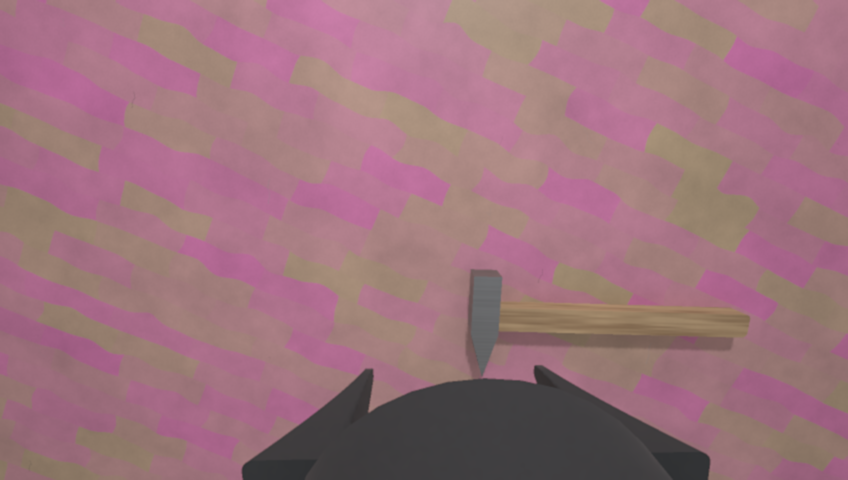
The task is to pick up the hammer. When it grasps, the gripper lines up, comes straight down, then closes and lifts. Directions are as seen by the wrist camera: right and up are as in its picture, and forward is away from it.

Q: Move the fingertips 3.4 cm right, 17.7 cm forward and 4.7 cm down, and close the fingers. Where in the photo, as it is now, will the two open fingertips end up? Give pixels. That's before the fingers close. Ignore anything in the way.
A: (441, 353) and (511, 352)

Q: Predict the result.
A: It's held firmly, and lifts cleanly.
